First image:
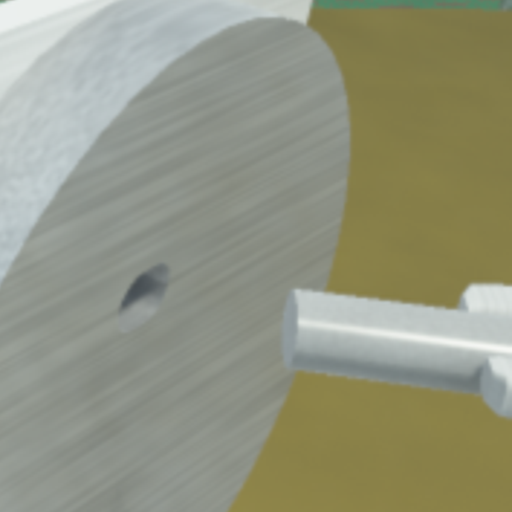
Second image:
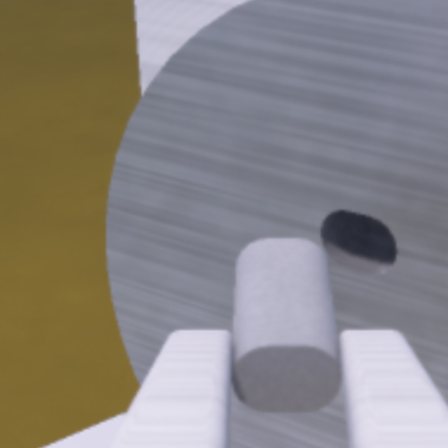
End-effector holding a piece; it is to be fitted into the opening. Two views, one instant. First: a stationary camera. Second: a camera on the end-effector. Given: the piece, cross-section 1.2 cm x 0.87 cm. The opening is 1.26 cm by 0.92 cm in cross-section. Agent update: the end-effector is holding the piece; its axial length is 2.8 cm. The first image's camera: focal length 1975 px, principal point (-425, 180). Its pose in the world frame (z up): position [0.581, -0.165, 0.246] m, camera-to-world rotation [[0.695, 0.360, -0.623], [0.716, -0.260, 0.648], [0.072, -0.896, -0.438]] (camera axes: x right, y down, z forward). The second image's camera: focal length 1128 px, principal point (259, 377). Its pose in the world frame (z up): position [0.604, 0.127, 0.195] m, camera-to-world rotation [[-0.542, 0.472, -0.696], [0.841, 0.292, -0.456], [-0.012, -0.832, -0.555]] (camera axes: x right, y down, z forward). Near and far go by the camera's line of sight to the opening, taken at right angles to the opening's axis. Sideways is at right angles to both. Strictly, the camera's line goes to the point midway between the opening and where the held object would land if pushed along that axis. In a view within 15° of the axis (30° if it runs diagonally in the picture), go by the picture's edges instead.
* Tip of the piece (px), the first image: (289, 328)
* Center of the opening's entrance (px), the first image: (143, 298)
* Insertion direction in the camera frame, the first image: [-0.69, -0.36, 0.62]
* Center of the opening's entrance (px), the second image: (358, 242)
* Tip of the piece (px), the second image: (282, 268)
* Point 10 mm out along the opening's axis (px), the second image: (323, 270)
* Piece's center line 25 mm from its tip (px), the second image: (286, 367)
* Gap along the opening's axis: 20.4 mm
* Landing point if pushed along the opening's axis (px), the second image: (357, 210)
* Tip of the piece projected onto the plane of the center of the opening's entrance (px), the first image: (150, 266)
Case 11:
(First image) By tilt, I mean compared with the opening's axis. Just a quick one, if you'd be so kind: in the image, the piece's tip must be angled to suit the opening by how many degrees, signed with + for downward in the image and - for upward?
-17°
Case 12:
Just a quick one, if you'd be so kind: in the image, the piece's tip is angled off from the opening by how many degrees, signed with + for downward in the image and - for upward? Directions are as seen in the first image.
+17°
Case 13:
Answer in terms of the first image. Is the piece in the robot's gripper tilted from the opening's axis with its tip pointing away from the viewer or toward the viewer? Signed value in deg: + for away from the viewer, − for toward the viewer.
-28
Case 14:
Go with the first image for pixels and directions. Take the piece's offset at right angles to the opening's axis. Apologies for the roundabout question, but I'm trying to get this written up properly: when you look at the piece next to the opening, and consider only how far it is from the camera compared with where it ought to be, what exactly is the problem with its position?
It's too close to the camera
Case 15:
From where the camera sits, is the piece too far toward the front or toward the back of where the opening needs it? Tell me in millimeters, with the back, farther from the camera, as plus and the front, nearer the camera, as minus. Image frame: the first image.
-2.6 mm
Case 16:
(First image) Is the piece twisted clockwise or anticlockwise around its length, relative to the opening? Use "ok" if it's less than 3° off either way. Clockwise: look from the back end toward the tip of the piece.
ok
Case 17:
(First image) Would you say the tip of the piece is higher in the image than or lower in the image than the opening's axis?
Higher
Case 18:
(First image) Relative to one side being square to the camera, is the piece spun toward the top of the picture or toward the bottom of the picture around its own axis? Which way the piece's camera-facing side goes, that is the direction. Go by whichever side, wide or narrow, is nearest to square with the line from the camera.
Down
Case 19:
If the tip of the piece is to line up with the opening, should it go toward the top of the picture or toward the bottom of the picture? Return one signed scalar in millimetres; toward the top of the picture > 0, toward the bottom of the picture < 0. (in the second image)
-3.6
